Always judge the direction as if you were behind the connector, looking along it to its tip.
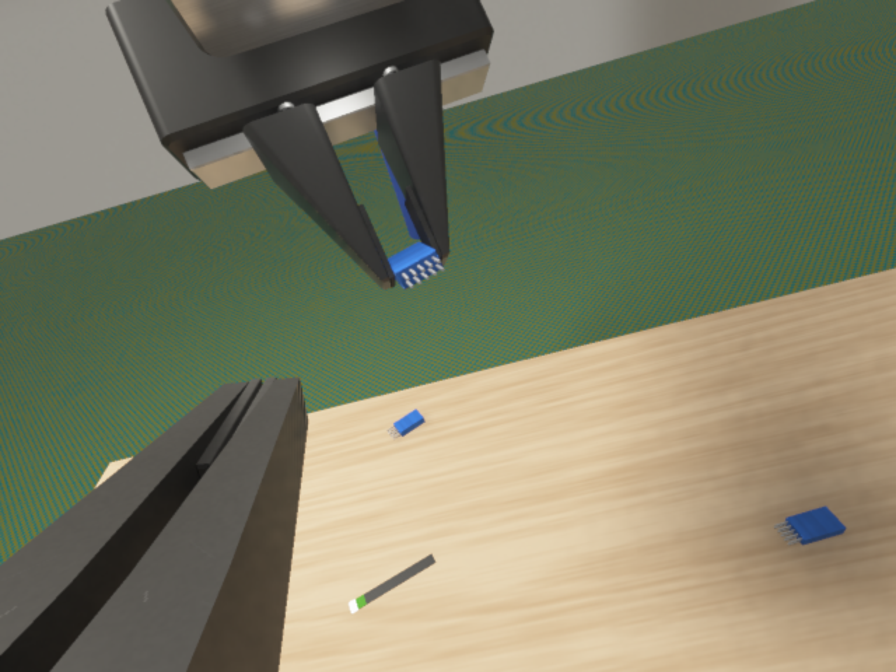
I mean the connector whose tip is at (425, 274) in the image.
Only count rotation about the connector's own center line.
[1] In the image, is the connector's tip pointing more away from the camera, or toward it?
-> Toward
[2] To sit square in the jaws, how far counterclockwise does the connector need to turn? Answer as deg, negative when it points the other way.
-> 7
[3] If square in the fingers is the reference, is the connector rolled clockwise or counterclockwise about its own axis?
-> Clockwise
